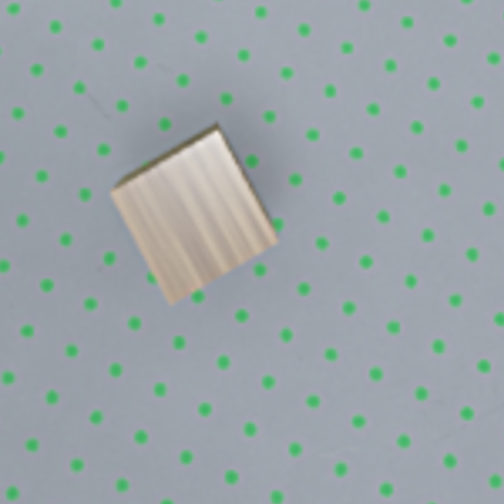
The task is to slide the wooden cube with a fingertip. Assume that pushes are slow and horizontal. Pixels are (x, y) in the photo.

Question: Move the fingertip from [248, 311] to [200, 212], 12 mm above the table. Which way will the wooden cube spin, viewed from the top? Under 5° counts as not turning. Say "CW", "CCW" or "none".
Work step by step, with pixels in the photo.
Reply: In the photo, it goes mostly up.
The center of mass is at [195, 207].
The push's line passes through the center of mass.
Pushing up, through the center of mass, slides it with almost no turn.
Answer: none
